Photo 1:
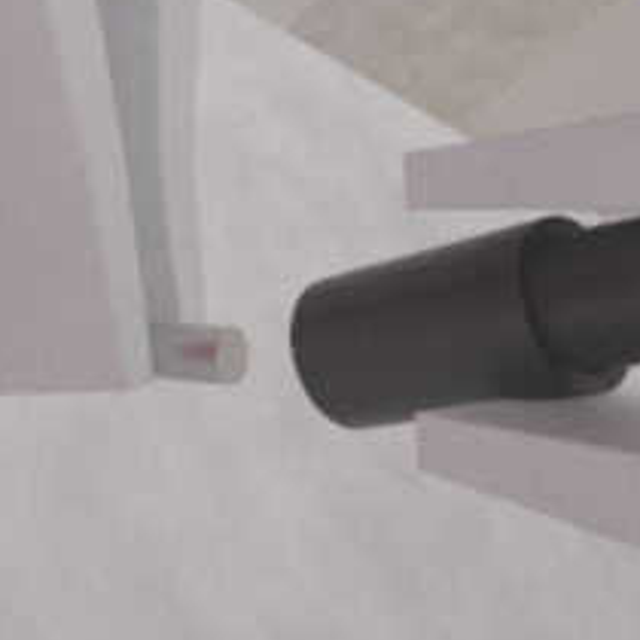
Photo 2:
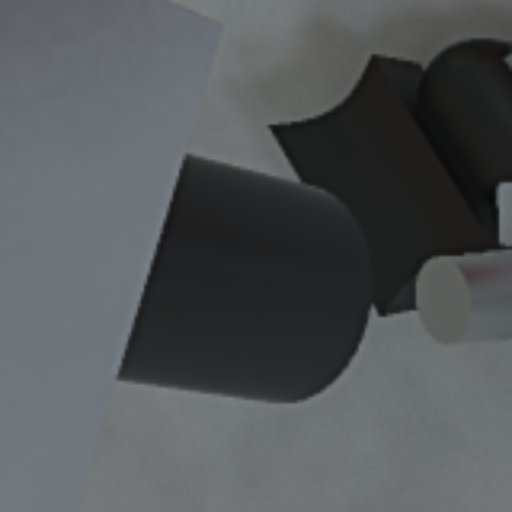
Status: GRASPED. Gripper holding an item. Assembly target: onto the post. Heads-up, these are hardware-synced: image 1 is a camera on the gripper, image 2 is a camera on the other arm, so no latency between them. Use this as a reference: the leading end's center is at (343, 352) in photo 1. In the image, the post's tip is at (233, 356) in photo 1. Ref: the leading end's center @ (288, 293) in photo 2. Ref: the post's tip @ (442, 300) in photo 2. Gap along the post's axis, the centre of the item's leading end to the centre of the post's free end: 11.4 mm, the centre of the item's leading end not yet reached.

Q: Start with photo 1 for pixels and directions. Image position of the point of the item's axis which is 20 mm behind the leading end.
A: (555, 307)
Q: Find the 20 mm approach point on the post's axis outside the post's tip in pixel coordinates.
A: (451, 372)
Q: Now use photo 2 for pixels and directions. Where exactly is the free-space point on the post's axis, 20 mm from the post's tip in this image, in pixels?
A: (146, 320)
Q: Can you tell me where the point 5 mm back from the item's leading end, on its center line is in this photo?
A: (226, 280)
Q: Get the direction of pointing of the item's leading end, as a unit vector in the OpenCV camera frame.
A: [0.84, 0.22, 0.50]
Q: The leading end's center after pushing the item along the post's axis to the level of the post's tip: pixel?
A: (453, 282)
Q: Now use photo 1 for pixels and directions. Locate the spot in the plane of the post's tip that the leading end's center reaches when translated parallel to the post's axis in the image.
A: (225, 345)
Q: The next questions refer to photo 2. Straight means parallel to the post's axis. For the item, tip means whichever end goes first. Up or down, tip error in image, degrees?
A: Down 11°
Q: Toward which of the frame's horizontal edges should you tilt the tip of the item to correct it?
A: Toward the top edge
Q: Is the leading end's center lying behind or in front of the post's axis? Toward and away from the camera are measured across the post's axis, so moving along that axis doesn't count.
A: In front
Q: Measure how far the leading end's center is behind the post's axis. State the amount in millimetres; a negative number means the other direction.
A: -1
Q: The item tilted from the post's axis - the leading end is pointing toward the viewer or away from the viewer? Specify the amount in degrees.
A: Away, 16°
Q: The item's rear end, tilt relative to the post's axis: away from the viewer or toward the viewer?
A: Toward
